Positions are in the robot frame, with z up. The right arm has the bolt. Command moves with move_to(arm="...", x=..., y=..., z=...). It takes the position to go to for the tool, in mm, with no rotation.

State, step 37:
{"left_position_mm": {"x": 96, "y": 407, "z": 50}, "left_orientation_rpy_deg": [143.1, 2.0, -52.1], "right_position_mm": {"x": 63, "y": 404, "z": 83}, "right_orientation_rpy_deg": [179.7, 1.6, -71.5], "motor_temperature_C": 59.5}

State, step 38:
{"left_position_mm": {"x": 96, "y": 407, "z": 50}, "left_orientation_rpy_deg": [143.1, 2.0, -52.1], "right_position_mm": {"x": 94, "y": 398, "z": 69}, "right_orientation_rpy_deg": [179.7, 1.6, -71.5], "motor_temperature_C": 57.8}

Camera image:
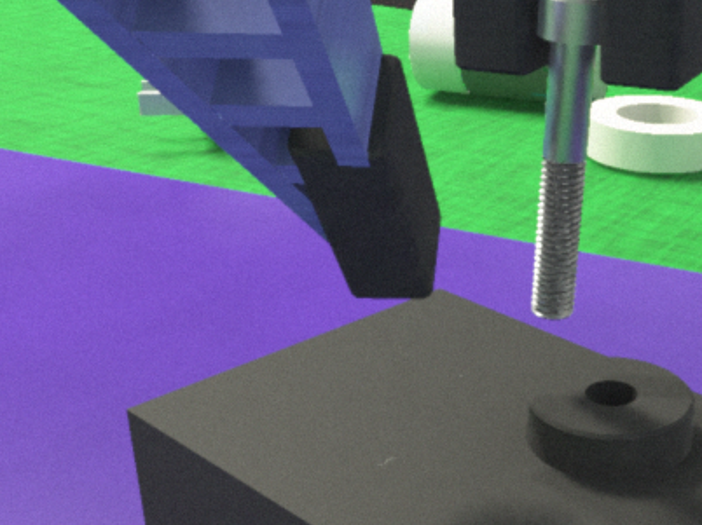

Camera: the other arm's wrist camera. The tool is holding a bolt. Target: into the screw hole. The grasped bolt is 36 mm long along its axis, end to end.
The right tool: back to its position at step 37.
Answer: move_to(arm="right", x=63, y=404, z=83)

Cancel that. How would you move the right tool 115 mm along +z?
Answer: move_to(arm="right", x=94, y=398, z=184)

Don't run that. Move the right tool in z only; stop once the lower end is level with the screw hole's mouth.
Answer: move_to(arm="right", x=94, y=398, z=60)
